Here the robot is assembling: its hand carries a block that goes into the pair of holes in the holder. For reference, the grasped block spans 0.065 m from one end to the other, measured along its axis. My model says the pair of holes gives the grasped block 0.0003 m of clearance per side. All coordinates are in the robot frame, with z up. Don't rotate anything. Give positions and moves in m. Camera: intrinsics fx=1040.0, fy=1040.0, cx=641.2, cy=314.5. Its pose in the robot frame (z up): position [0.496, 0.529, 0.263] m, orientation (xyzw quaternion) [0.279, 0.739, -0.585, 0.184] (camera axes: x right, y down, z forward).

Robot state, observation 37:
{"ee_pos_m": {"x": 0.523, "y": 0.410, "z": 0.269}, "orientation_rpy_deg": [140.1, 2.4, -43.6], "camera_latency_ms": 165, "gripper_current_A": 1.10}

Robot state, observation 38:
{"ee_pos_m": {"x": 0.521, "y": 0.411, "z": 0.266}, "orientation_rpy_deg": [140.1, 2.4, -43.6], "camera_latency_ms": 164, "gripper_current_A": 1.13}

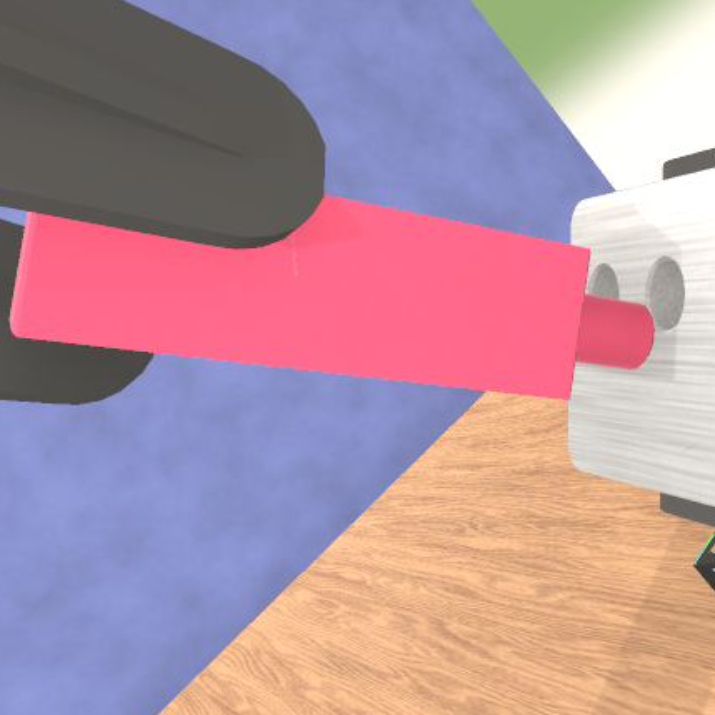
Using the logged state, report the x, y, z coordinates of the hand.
{"x": 0.521, "y": 0.411, "z": 0.266}
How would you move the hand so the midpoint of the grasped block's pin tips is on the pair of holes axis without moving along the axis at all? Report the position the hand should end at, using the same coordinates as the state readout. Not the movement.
{"x": 0.518, "y": 0.410, "z": 0.270}
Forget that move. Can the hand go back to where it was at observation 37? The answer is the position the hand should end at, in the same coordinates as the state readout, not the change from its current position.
{"x": 0.523, "y": 0.410, "z": 0.269}
